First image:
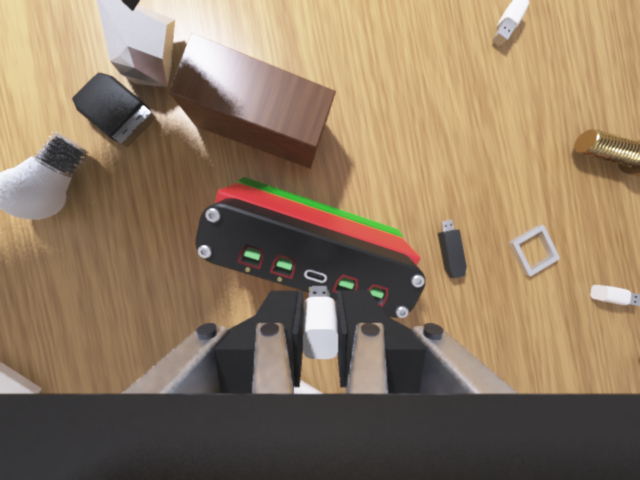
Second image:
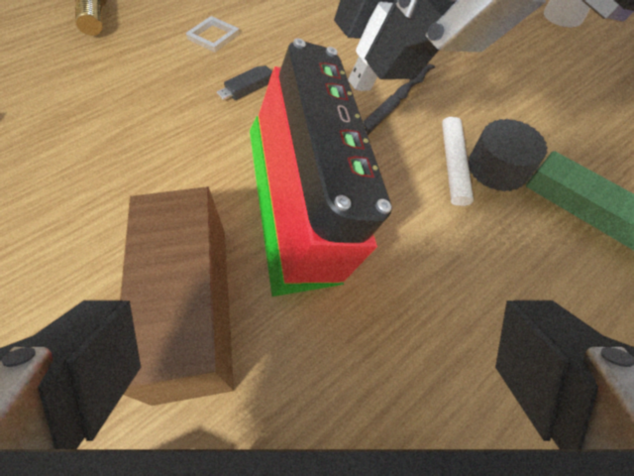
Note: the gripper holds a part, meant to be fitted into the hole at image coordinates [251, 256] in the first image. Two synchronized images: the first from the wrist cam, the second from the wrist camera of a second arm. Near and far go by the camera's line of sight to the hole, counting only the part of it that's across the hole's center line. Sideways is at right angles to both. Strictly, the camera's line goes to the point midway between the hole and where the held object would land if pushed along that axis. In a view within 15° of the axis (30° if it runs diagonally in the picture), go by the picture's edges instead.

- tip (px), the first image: (319, 294)
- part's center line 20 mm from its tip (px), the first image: (320, 323)
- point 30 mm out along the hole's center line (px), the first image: (229, 290)
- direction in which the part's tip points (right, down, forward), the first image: [-0.02, -0.29, 0.96]
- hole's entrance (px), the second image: (360, 166)
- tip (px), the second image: (358, 84)
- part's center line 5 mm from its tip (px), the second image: (363, 73)
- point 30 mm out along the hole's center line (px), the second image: (401, 105)
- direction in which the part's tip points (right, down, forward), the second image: [-0.33, 0.55, 0.77]
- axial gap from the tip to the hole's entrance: 13.8 mm
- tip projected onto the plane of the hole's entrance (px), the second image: (343, 110)
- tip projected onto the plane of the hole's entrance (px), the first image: (319, 278)

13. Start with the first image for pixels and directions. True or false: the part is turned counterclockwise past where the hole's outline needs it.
True

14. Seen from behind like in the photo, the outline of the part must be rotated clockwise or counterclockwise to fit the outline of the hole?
clockwise

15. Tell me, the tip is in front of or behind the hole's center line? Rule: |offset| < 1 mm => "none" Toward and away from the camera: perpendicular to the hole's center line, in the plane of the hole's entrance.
behind

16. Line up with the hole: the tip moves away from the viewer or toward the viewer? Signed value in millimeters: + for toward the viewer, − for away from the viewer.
1.5

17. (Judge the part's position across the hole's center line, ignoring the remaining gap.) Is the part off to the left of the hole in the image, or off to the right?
It's off to the right.

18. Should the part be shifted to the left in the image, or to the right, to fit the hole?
It should be shifted to the left.

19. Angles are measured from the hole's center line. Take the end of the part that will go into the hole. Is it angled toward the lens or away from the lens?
Away from the lens

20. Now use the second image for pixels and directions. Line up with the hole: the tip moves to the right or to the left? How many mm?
right, 17.3 mm

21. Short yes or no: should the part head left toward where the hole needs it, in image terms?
No
